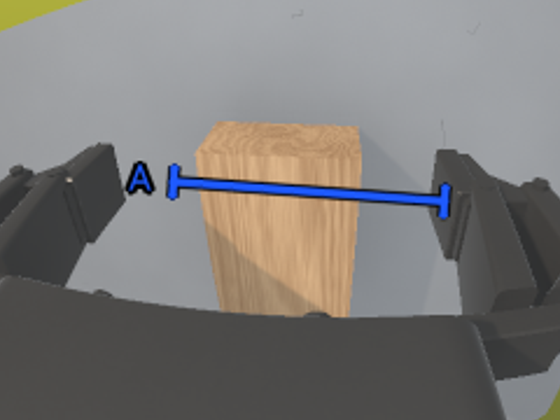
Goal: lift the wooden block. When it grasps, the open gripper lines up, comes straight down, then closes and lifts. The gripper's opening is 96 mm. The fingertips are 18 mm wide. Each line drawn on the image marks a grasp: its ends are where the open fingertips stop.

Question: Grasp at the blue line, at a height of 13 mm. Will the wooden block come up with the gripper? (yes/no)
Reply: yes
